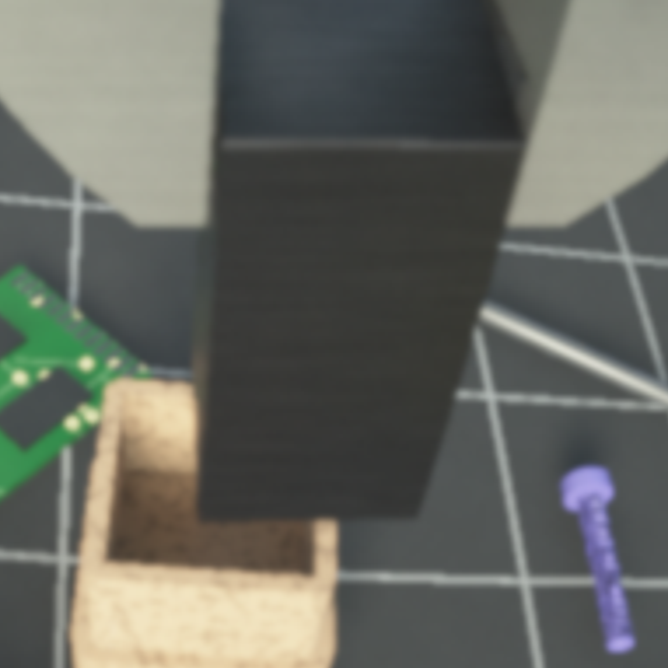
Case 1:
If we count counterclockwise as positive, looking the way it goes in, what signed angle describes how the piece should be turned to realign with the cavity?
-5°

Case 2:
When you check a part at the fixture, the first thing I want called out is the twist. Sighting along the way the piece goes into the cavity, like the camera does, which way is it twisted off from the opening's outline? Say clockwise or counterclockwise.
counterclockwise

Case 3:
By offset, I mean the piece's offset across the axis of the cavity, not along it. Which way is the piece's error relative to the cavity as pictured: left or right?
Right

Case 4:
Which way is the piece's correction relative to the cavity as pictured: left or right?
Left

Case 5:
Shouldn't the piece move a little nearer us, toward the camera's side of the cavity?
No

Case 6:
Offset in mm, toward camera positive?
1 mm
